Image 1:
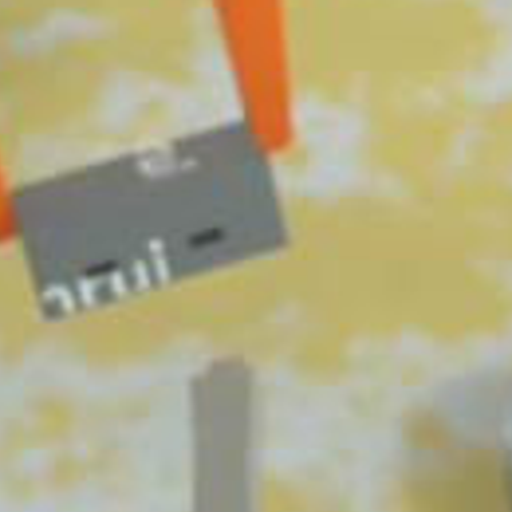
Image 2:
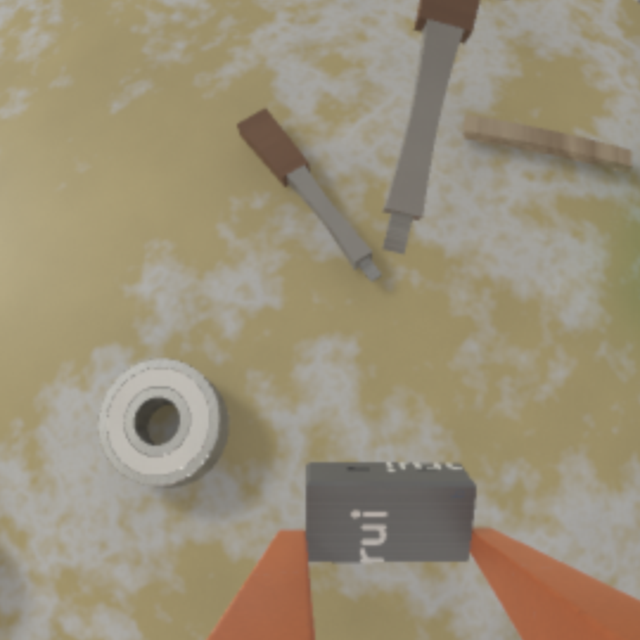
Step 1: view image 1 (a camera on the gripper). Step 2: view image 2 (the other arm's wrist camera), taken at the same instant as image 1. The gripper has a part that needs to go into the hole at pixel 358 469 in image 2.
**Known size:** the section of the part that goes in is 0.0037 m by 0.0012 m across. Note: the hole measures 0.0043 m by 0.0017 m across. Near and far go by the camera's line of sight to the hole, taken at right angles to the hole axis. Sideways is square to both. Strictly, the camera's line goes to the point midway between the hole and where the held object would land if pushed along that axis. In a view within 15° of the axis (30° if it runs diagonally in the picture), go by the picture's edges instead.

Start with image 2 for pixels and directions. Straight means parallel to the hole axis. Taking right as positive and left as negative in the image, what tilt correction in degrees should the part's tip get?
12.3°

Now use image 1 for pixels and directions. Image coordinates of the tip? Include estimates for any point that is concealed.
[227, 363]

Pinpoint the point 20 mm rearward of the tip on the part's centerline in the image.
[226, 479]

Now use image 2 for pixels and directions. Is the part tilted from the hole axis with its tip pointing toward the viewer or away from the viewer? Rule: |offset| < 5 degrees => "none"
none

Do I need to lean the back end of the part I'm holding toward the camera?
Yes.

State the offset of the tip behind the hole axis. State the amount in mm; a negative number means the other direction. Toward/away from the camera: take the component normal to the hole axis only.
-3.8

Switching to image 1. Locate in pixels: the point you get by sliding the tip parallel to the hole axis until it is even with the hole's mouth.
[160, 217]

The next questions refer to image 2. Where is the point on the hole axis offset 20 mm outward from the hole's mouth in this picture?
[361, 364]

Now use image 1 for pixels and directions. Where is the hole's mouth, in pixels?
[206, 237]

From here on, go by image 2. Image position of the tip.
[393, 251]

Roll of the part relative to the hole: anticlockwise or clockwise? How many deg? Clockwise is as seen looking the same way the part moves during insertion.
Can't tell exactly from this view: somewhere between 6.0 degrees clockwise and 26.0 degrees anticlockwise. I'd look again from closer, or from another side.

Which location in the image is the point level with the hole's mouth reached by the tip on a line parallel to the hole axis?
[386, 476]

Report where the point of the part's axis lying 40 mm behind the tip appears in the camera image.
[440, 41]

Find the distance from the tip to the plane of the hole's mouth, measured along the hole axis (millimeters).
40.3 mm

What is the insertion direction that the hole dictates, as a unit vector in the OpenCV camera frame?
[0.00, 0.95, 0.33]

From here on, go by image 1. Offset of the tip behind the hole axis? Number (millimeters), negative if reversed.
-5.1

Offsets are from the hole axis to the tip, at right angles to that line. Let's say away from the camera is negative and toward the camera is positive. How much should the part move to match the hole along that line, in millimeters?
-5.1 mm
